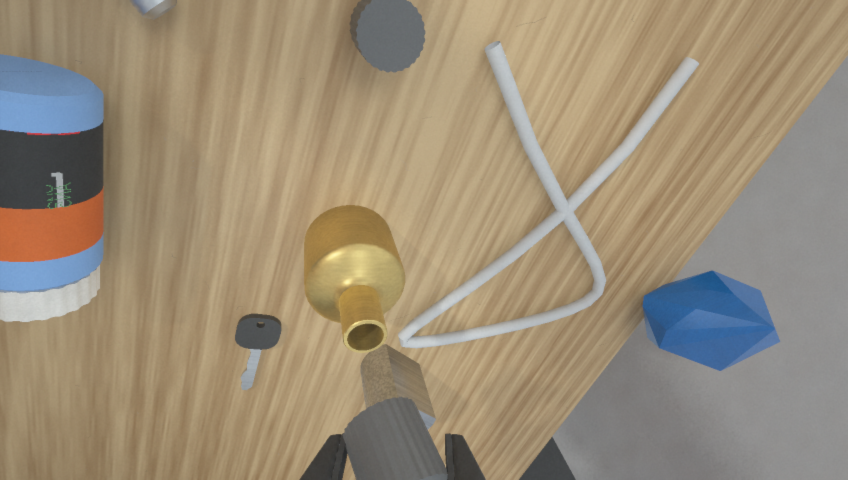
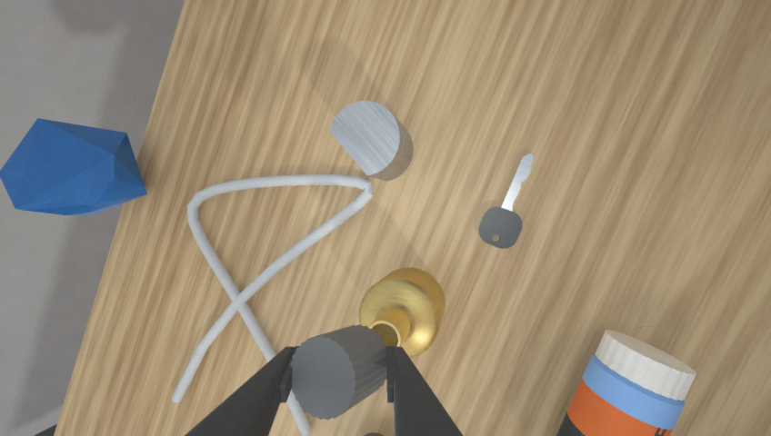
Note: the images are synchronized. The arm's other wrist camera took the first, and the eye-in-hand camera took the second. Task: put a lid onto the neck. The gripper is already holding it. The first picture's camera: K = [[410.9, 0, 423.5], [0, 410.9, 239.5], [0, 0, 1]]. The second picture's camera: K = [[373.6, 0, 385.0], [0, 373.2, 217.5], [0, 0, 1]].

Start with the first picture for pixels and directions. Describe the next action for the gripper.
Swing the lid's back end 11° left and 8° toward the camera, pivoting on its leading end. Move the lid 3.6 mm toward the camera. Then guide it straight on.
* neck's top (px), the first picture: (365, 337)
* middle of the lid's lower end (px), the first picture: (380, 421)
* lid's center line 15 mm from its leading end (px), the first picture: (400, 472)
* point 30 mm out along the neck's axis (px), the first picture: (379, 412)
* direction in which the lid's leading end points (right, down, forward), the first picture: [-0.43, -0.59, 0.68]
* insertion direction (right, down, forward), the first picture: [-0.24, -0.52, 0.82]
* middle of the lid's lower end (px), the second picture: (359, 359)
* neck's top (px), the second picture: (383, 338)
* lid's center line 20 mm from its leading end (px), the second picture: (325, 375)
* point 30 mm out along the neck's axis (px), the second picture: (360, 369)
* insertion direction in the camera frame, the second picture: [0.24, -0.02, 0.97]
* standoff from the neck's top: 30.6 mm
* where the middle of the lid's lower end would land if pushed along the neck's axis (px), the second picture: (382, 330)
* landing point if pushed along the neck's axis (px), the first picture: (366, 344)

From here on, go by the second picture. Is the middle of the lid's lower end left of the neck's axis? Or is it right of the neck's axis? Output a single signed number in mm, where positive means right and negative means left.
-0.1
